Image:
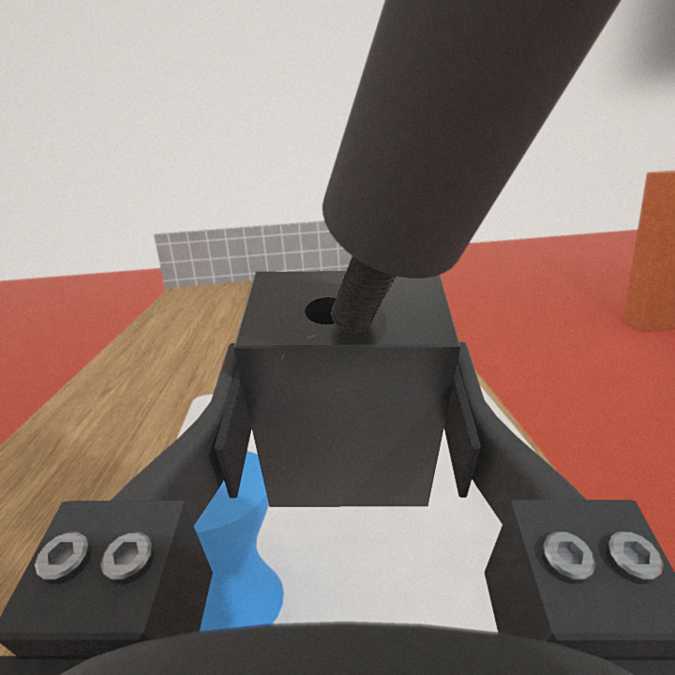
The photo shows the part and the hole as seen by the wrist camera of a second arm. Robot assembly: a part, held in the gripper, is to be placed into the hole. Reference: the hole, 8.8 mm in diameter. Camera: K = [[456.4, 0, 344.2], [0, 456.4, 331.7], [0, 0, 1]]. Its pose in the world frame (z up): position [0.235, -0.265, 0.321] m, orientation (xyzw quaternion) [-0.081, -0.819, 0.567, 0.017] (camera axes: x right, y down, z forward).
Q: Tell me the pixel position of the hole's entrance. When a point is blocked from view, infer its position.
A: (327, 310)
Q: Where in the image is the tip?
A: (350, 317)
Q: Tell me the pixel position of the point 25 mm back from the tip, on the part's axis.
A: (398, 213)
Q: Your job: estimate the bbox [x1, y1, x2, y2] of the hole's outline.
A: [304, 297, 349, 324]
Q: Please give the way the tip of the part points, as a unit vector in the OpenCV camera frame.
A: [-0.26, 0.57, 0.78]
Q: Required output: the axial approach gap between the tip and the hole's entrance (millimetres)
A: 1.4
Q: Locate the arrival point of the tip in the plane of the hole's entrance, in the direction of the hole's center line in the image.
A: (350, 323)
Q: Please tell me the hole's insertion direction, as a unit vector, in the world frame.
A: [0.00, -0.33, -0.94]
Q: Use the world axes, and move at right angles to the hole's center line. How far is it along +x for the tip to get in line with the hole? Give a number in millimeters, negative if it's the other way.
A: 3.8
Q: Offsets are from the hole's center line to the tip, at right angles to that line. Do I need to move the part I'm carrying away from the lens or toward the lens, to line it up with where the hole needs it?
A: I need to move it away from the lens.
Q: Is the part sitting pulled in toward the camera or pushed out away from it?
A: Pulled in toward the camera, 4.1 mm.
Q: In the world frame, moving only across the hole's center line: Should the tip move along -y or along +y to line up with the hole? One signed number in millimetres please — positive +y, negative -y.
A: -4.5
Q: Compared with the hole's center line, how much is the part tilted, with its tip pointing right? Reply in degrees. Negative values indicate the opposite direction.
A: -15.4
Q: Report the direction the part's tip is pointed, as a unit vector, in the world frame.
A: [0.23, -0.57, -0.79]
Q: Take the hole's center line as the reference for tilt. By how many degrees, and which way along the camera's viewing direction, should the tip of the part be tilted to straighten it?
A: 14.4° toward the camera
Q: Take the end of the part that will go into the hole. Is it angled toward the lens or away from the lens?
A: Away from the lens
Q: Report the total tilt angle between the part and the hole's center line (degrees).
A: 21.0
